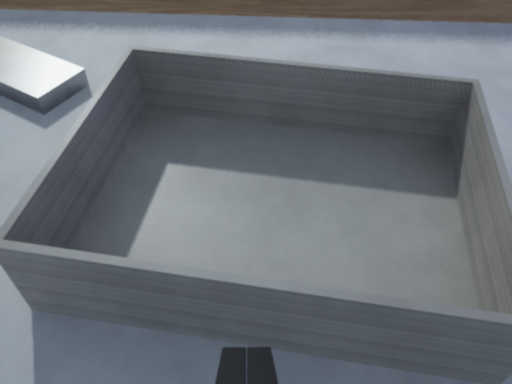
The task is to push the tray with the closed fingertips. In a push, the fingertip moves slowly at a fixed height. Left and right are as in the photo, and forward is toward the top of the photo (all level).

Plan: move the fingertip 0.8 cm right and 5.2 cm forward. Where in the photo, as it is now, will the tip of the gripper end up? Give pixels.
[266, 247]

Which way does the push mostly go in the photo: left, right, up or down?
up

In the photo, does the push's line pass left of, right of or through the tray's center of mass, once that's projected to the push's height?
Through it

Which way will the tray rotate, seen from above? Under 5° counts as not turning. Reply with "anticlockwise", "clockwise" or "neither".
neither

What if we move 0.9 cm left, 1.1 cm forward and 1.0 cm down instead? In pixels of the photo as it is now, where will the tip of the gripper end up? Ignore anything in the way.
[223, 350]

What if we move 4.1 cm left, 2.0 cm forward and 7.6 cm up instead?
[88, 171]

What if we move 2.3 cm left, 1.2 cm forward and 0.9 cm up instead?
[182, 323]

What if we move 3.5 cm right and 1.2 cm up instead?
[353, 354]
